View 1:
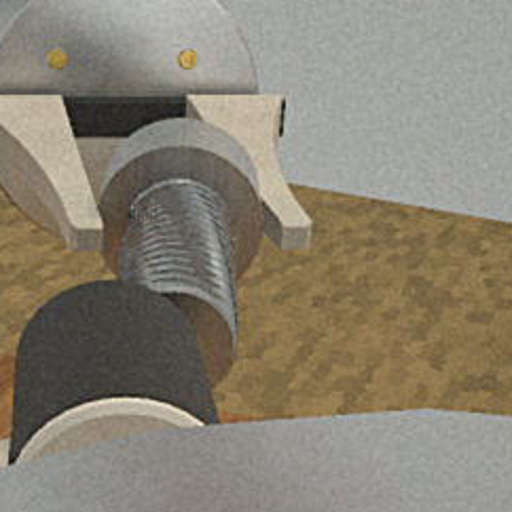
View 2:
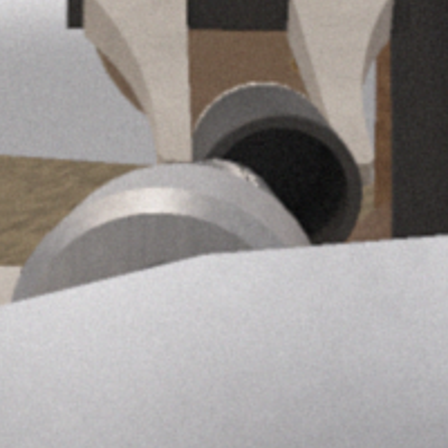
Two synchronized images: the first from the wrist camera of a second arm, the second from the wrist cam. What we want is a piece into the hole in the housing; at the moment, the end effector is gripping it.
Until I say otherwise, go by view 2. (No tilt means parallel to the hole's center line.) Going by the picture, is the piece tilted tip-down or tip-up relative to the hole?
tip-down
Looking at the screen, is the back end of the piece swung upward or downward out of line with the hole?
upward
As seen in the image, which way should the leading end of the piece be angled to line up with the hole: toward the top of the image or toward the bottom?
top
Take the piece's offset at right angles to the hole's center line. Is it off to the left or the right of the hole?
left
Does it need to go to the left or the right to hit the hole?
right
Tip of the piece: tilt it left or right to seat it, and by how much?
Left by 7°
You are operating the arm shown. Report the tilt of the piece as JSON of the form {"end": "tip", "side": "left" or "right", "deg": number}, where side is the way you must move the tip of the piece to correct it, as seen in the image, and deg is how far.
{"end": "tip", "side": "left", "deg": 7}
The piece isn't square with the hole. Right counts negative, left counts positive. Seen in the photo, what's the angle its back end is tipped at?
7°
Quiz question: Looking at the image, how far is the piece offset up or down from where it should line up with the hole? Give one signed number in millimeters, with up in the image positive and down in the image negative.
-2 mm
